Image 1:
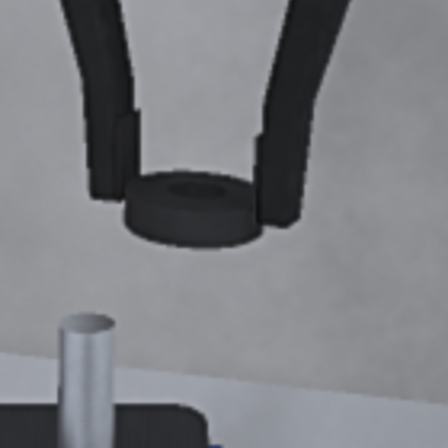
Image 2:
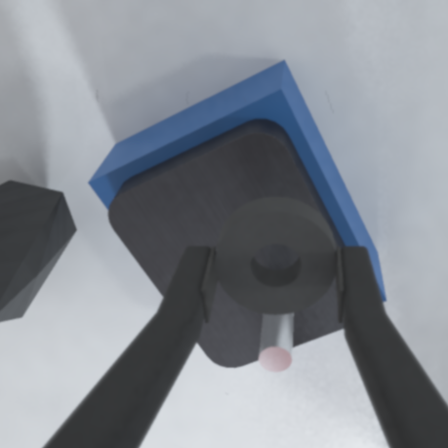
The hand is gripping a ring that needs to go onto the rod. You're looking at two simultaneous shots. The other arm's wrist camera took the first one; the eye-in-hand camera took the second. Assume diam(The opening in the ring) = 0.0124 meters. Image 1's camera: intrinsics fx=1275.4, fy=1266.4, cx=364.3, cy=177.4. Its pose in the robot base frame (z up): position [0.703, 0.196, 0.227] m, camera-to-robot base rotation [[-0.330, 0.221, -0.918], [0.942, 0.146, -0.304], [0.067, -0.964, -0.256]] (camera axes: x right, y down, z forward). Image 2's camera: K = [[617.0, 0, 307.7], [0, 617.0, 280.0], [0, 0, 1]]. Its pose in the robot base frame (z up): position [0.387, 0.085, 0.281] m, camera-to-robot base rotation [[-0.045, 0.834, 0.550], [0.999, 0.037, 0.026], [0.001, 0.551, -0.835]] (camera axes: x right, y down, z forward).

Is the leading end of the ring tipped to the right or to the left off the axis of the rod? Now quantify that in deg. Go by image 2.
2° left
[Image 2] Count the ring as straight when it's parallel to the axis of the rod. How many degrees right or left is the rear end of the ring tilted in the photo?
2° right.
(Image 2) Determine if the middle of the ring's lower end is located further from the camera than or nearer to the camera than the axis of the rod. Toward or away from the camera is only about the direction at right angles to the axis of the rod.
Nearer
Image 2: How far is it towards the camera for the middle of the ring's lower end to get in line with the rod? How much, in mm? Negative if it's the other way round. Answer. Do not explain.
-43.1
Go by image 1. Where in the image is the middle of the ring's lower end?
(194, 226)
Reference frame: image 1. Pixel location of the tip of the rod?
(87, 323)
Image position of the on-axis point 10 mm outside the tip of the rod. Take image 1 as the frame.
(87, 272)
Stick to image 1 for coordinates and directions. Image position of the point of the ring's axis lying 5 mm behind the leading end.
(195, 204)
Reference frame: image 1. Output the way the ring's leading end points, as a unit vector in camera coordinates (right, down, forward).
[-0.10, 0.96, 0.27]
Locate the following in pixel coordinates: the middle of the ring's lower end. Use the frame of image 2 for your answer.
(276, 249)
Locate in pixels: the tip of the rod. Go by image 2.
(275, 359)
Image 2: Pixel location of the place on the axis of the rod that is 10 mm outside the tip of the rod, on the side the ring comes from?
(273, 382)
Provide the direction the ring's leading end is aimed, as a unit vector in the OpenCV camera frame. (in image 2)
[-0.04, -0.55, 0.83]
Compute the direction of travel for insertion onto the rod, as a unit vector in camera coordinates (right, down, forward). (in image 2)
[0.00, -0.55, 0.83]
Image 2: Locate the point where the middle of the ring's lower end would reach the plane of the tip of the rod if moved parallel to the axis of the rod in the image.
(277, 235)
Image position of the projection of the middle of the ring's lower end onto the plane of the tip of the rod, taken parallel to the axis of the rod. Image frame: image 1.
(193, 257)
